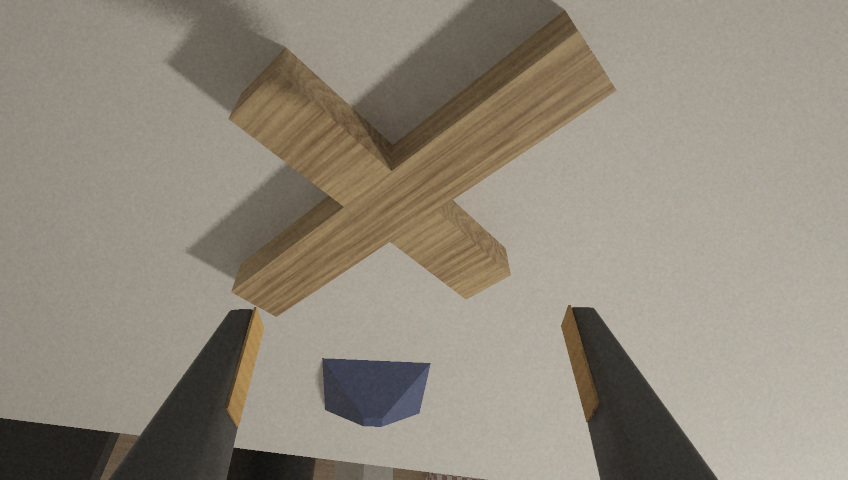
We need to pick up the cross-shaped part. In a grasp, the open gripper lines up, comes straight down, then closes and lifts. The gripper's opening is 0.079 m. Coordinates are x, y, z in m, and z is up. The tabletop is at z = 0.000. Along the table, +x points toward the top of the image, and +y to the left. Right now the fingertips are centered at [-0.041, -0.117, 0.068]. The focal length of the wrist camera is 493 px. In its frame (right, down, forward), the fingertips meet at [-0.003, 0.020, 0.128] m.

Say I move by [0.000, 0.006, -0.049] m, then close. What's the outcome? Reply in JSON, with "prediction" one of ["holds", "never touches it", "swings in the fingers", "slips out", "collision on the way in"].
{"prediction": "never touches it"}

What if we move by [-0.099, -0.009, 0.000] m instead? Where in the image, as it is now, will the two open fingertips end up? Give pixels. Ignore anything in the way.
[340, 468] and [537, 465]

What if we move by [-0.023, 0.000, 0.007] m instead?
[273, 387] and [554, 384]
